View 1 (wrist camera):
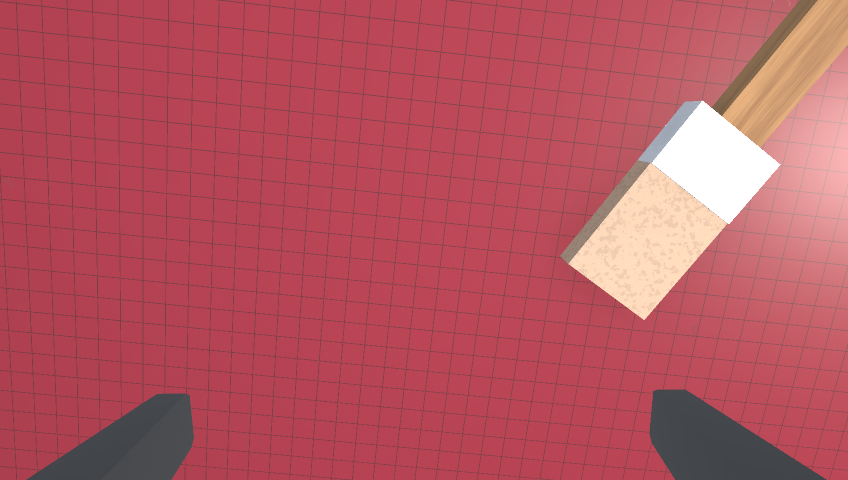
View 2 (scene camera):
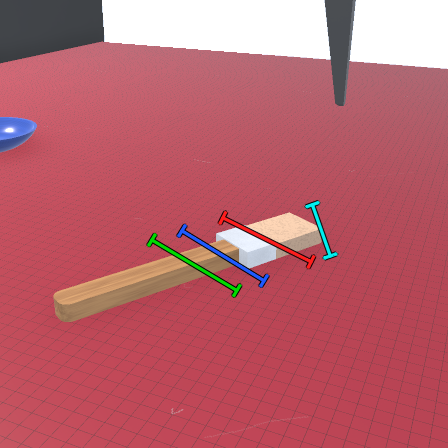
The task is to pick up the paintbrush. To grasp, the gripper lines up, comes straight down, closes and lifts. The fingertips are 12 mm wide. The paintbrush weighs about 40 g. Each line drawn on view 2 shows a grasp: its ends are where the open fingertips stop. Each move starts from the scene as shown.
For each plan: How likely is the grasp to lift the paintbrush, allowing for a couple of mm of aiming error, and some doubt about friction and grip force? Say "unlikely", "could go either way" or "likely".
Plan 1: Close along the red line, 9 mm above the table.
likely
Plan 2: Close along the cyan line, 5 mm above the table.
unlikely
